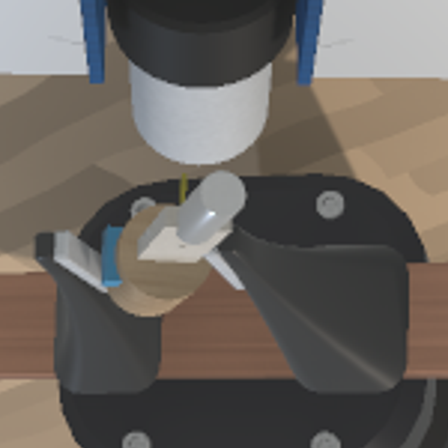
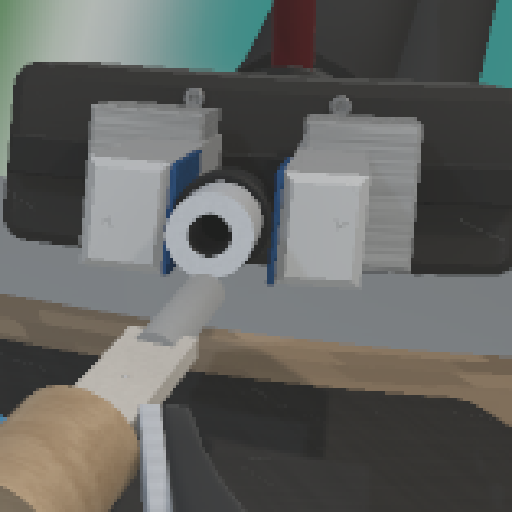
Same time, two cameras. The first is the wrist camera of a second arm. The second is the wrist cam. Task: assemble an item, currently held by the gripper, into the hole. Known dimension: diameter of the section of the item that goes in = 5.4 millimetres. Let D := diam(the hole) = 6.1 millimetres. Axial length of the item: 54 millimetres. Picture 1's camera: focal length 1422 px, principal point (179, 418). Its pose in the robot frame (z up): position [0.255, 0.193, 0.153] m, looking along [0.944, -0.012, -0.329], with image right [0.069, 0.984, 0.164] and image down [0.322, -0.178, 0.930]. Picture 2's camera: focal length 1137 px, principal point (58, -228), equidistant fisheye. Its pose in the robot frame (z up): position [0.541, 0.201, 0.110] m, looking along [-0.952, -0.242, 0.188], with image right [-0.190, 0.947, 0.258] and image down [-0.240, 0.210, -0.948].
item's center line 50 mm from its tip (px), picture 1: (151, 267)
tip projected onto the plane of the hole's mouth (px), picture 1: (228, 75)
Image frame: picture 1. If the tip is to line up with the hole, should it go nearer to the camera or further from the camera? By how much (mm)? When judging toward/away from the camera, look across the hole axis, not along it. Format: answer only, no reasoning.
nearer, 3 mm
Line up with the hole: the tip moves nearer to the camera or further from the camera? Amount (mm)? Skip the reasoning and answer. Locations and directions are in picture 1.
nearer, 3 mm
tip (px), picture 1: (223, 193)
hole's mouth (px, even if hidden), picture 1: (200, 104)
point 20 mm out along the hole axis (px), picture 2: (190, 259)
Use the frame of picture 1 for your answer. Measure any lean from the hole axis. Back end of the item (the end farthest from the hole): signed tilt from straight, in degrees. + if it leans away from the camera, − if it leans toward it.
15°
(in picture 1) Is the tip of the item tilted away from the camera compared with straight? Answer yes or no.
no
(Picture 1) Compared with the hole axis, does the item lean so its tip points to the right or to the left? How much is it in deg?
right, 11°
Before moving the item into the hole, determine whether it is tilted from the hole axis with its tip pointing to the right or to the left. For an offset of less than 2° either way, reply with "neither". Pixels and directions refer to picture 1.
right
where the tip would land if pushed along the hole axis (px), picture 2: (226, 259)
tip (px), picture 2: (205, 291)
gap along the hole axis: 24 mm
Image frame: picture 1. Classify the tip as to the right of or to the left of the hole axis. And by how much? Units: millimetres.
right, 3 mm
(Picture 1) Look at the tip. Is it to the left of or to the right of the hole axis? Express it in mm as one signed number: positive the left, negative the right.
-3
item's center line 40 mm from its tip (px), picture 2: (63, 457)
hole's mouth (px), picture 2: (209, 235)
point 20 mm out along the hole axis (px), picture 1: (198, 202)
